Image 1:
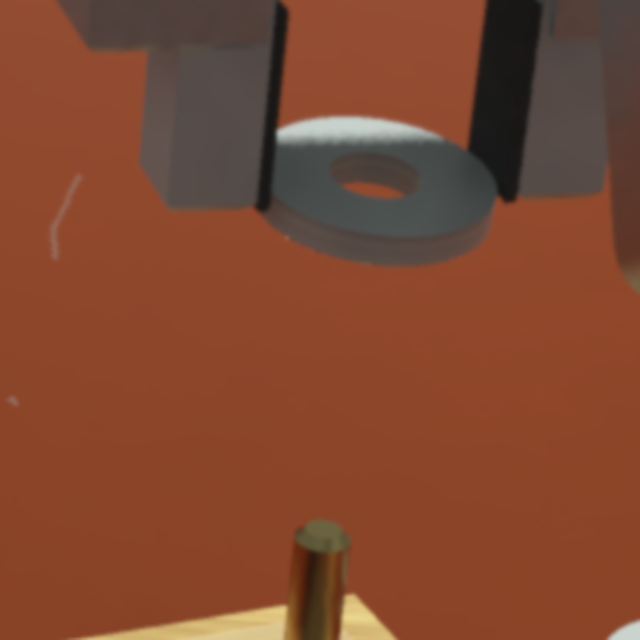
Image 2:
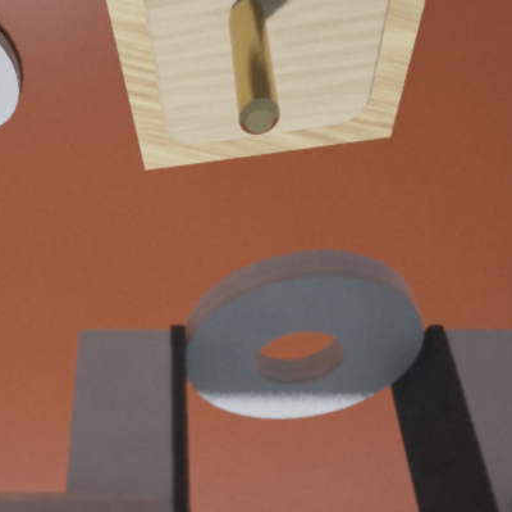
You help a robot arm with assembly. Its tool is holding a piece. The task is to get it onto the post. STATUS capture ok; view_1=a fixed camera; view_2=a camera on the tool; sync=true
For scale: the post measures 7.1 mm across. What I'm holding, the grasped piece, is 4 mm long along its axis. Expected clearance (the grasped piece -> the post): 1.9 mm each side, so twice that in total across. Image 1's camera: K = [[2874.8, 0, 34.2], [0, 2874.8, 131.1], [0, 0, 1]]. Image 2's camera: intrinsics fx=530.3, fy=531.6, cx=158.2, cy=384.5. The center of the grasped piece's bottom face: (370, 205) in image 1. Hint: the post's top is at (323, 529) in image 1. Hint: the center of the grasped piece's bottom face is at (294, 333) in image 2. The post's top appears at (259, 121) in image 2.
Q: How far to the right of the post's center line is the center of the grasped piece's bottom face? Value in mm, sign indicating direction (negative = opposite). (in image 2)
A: 0.9
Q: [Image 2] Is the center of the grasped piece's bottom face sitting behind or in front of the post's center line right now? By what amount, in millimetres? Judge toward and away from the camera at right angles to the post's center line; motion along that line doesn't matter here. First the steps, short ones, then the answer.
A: Image 2: leading end at (294, 333), post at (259, 121)
Image 1: leading end at (370, 205), post at (323, 529)
Let g be the gap along the axis, d the offset away from image 2's camera, and s the offset to the right in image 2
s ≈ 0.9 mm
In image 2 it looks 24.9 mm out along the axis: 0.61 g + 0.79 d - 0.01 s = 24.9
In image 1 it looks 38.0 mm out along the axis: 0.88 g + 0.38 d - 0.29 s = 38.0
Solving: g = 44.8 mm, d = -3.1 mm
Final answer: in front, 3.1 mm
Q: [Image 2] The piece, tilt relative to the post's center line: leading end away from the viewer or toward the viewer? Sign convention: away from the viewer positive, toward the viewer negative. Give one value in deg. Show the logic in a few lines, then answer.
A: If it were straight, the piece would be seen about 59° from end-on
It's seen about 52° from end-on
Its tail end leans 59 - 52 = 7° toward the viewer, so its leading end points away from the viewer
Final answer: 7
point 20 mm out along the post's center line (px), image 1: (339, 384)
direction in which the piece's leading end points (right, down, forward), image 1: [-0.09, 0.88, 0.47]
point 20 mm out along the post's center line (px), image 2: (271, 207)
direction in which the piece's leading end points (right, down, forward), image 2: [0.01, -0.83, 0.56]
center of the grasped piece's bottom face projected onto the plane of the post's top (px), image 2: (262, 102)
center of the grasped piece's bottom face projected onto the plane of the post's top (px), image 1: (333, 543)
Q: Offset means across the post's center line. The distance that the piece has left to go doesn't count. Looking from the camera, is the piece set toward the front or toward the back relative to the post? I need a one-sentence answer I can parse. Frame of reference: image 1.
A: It is set toward the front.
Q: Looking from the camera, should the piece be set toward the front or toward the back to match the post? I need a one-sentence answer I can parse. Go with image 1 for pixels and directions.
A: It should be set toward the back.
